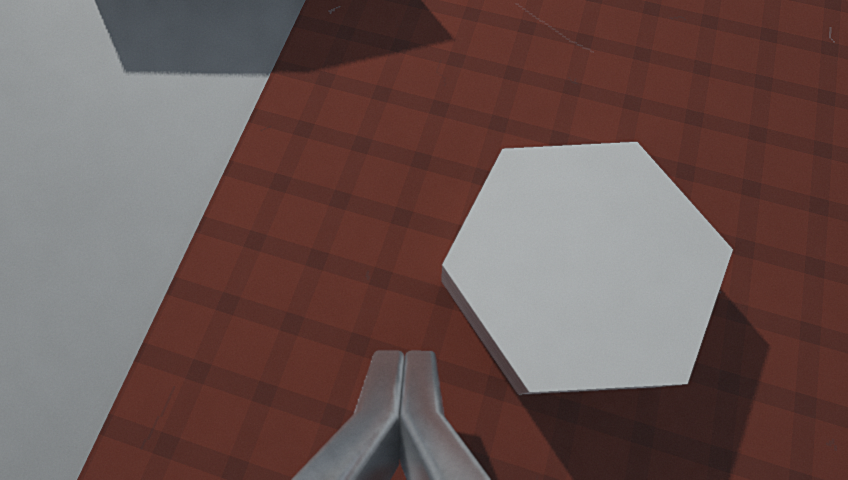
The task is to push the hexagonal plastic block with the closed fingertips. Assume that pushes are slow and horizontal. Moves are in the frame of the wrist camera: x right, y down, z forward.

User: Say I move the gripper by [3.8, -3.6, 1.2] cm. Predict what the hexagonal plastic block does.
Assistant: It slides, and turns clockwise by about 20° (seen from above).

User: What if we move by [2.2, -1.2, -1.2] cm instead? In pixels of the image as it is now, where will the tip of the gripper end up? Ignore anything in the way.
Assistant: [486, 345]
